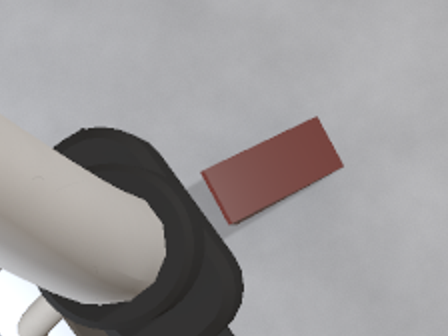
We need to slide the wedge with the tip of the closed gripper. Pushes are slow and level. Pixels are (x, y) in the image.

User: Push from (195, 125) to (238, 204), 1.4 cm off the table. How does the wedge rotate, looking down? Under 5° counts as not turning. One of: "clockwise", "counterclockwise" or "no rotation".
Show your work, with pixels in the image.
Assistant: In the image, it goes mostly down.
The center of mass is at (258, 178).
The push's line passes left of the center of mass.
Pushing down, left of the center of mass, turns it counterclockwise.
Answer: counterclockwise
